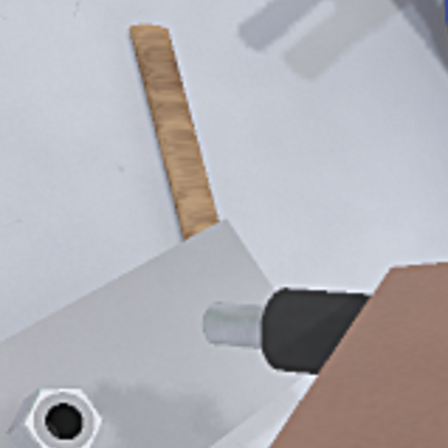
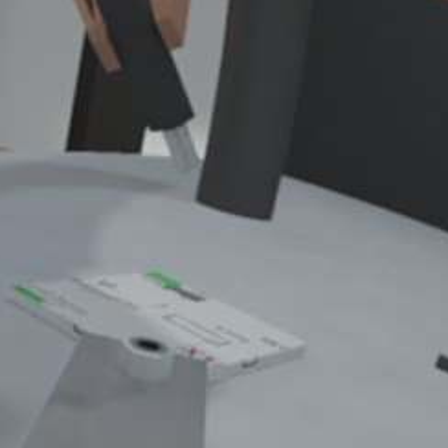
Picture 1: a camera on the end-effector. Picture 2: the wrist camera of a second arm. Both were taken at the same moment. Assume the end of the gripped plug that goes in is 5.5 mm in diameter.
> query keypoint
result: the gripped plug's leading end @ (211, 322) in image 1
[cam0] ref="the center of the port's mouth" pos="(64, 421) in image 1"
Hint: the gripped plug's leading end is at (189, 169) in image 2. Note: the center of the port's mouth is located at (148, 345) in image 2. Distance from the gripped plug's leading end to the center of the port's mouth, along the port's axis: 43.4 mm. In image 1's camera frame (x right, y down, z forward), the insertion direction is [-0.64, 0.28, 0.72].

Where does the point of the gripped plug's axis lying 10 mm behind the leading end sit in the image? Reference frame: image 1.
(277, 328)

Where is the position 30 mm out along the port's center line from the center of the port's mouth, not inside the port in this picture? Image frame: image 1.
(144, 370)

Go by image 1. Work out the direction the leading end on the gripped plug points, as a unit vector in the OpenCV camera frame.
[-0.91, -0.09, 0.39]

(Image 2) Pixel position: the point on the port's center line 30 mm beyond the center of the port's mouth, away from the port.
(175, 224)

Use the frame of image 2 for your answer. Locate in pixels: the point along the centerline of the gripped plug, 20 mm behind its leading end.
(156, 83)

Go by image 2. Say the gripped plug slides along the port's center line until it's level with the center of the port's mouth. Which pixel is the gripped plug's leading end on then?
(149, 352)

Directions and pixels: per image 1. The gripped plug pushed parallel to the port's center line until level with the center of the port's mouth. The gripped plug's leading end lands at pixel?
(84, 405)

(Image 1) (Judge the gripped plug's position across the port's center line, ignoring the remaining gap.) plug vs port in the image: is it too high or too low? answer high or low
high

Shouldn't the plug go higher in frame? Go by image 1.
No

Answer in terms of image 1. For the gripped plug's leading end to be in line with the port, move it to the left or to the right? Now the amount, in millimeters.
2.8 mm left

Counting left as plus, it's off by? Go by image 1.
-2.8 mm

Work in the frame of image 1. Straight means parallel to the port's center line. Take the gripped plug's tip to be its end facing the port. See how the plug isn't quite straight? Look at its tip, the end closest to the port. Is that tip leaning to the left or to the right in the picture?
Left

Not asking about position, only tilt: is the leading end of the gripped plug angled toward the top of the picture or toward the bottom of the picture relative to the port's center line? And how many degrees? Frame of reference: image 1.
13 deg up
